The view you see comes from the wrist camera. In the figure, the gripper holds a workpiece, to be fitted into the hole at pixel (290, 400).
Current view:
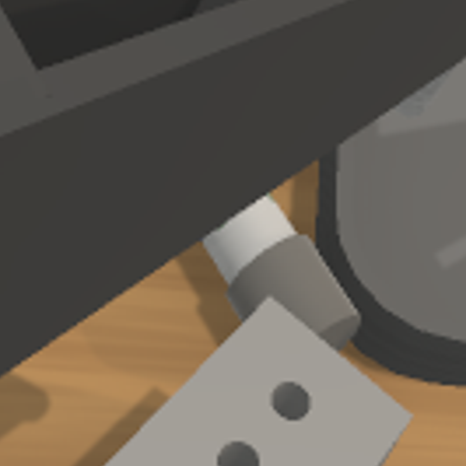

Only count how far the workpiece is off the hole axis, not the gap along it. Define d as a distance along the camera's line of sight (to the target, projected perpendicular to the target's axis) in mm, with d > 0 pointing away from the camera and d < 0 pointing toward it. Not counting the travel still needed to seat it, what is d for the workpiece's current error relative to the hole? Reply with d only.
1.3
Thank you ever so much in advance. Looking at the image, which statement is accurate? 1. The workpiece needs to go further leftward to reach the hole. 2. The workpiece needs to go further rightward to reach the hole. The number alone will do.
2
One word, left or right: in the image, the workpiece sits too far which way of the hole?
left
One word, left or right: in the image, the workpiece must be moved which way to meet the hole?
right
